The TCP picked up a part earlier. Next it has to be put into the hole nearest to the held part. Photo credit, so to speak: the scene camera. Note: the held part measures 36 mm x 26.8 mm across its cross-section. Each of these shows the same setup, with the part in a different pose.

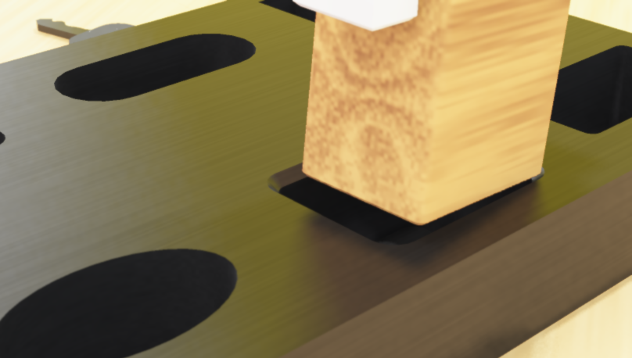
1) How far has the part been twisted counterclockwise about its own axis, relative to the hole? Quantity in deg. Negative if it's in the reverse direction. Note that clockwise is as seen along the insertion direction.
+3.8
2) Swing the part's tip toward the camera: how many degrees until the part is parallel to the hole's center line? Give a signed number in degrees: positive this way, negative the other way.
-3.7
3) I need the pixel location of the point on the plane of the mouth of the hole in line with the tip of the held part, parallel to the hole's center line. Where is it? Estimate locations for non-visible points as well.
(422, 186)

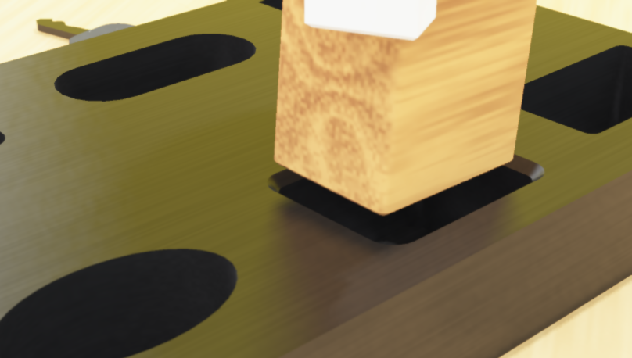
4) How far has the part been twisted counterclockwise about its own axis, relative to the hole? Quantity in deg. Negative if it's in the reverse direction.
+1.5
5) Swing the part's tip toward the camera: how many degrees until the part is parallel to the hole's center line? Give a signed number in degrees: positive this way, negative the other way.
-1.1
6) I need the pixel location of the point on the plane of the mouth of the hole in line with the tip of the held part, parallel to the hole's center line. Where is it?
(394, 176)

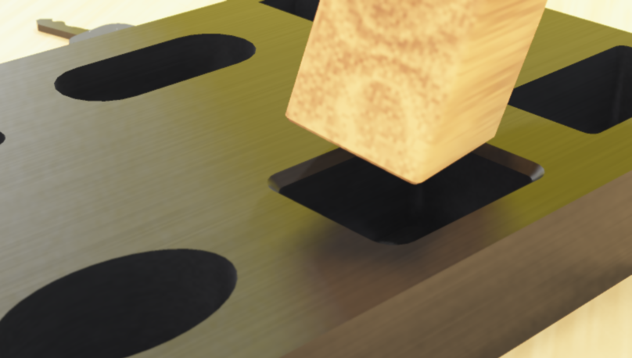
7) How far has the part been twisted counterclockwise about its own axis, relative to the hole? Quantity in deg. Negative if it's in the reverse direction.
+16.3
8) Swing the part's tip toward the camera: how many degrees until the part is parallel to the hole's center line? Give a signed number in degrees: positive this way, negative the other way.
-1.9
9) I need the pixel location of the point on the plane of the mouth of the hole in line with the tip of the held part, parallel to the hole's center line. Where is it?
(391, 169)

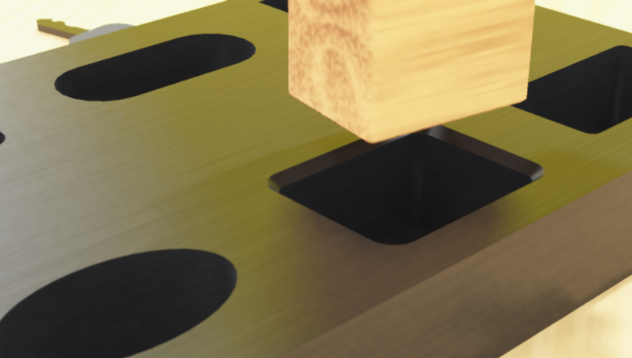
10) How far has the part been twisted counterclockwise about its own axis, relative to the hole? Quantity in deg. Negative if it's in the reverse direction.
-10.2
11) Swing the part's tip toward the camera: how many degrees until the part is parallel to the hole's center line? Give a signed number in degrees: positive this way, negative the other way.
0.0
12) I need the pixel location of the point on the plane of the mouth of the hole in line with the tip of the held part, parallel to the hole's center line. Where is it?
(404, 149)

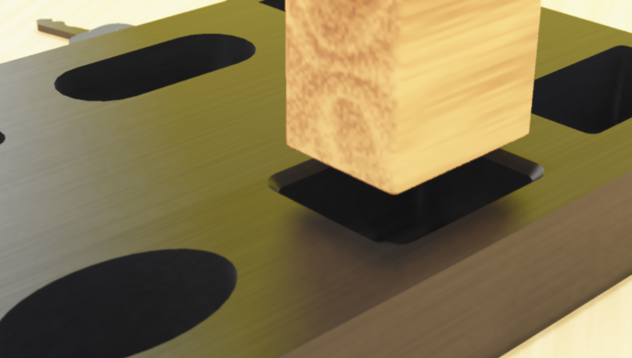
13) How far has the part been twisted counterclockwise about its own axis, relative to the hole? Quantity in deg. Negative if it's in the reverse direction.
0.0
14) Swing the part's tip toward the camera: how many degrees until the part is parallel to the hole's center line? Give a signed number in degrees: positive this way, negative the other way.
0.0
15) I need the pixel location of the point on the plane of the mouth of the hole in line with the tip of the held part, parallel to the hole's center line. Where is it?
(407, 176)

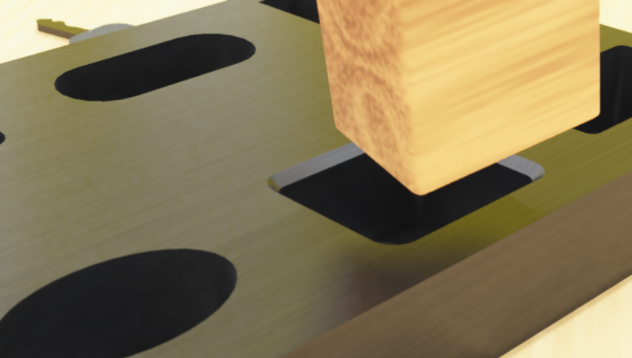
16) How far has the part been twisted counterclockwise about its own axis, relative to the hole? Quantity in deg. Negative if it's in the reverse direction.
-14.9
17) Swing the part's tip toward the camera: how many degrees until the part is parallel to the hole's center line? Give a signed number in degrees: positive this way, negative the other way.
+9.2
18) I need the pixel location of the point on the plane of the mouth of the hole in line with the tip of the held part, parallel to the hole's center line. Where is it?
(459, 202)
